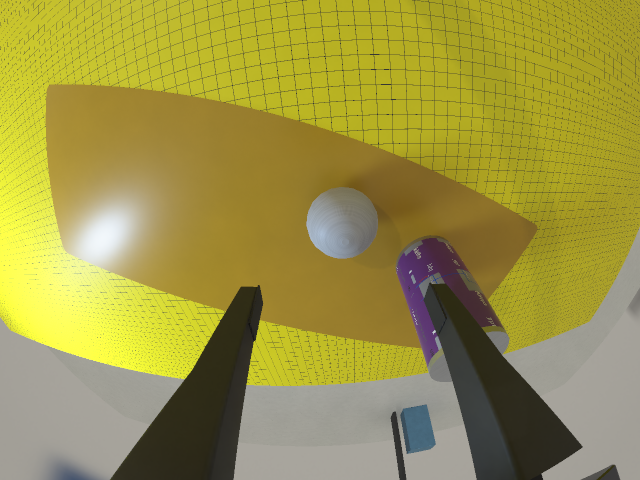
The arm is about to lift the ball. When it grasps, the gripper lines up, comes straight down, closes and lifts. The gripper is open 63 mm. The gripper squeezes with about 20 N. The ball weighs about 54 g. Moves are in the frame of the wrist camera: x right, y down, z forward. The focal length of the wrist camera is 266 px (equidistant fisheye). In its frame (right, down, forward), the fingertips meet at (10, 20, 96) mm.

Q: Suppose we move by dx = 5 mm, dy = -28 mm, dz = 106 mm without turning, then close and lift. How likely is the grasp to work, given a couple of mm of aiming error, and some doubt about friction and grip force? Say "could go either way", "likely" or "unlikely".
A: could go either way
